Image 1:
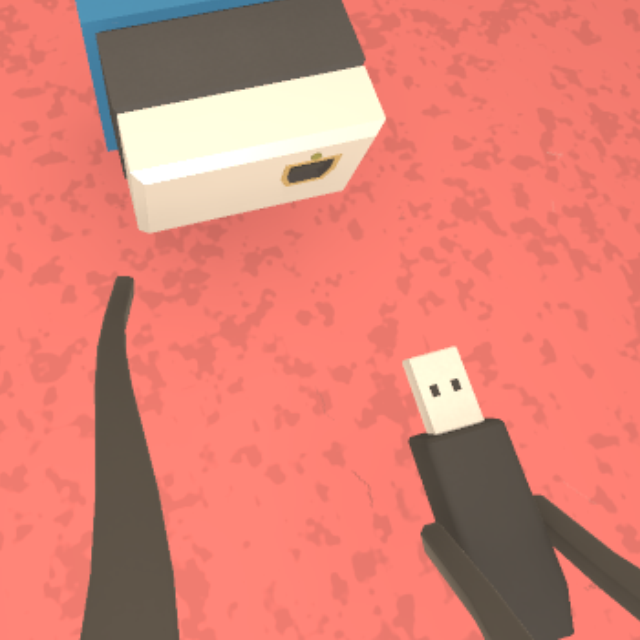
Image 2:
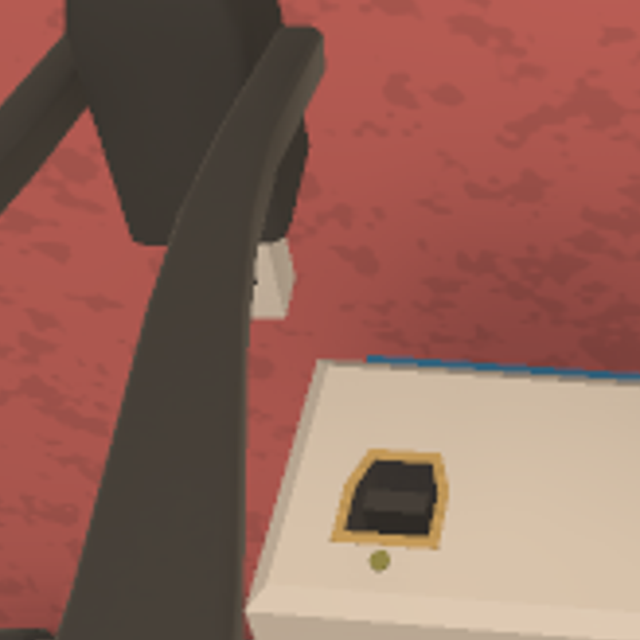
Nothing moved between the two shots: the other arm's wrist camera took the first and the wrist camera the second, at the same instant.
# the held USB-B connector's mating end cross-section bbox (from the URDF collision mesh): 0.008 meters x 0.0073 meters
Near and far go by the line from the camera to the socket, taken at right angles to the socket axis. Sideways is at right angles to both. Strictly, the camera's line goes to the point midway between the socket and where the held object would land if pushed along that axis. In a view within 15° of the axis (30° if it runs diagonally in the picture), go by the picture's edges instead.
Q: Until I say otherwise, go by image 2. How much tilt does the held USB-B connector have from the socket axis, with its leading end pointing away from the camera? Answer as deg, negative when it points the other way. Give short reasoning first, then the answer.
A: If it were straight, the held USB-B connector would be seen about 38° from end-on
It's seen about 41° from end-on
Its back end leans 41 - 38 = 3° farther from the camera, so its leading end points closer to the camera
So: -3
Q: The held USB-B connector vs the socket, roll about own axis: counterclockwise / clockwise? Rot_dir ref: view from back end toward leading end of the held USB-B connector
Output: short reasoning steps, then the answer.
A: Across its leading end, its midline runs from [202, 286] to [294, 285]
Matched to the socket, that would run from [203, 282] to [293, 288]
So it's rolled about 5° counterclockwise
So: Counterclockwise
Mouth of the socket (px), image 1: [308, 171]
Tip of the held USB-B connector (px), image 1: [425, 354]
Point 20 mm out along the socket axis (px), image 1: [343, 271]
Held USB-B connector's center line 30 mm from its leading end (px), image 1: [497, 550]
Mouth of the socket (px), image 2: [394, 497]
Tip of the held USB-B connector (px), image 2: [248, 285]
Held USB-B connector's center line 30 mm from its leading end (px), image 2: [181, 33]
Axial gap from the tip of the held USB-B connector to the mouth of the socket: 37.1 mm
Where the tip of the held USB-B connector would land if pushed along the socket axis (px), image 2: [311, 506]
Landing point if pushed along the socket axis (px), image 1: [352, 158]
